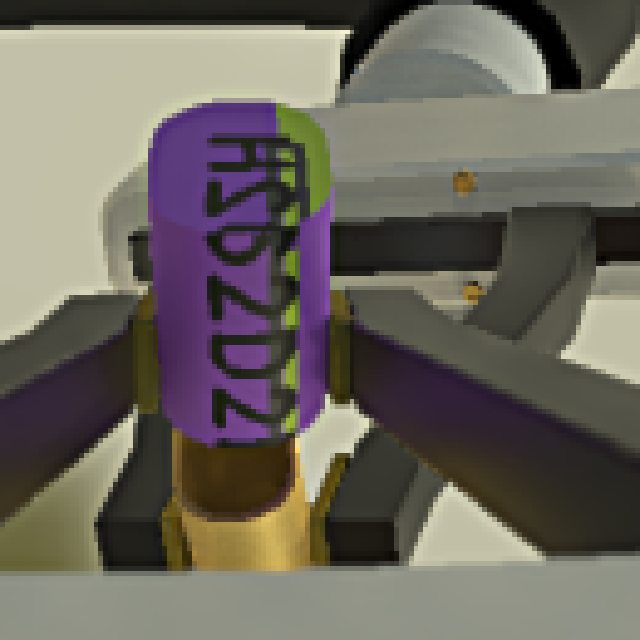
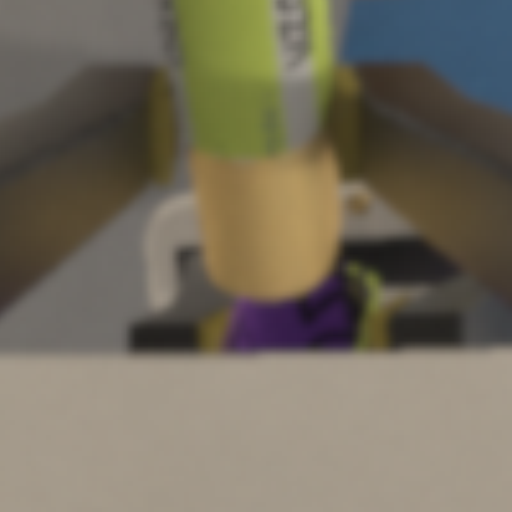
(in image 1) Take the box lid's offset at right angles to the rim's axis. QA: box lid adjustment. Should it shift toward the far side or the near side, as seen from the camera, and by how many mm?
Near side, 2.1 mm
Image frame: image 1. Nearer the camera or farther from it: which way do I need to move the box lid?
Nearer the camera.
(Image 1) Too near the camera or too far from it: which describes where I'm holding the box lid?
Too far from it.
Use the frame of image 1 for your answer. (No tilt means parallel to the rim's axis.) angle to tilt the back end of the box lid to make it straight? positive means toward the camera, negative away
+6.3°
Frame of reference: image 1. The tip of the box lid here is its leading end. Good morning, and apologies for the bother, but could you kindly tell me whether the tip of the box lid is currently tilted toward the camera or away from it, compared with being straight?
Toward
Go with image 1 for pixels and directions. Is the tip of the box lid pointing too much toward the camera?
Yes
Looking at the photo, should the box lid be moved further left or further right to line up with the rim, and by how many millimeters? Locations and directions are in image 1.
Further left, 3.1 mm
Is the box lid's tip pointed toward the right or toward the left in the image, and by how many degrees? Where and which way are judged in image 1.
Toward the left, 7.6°
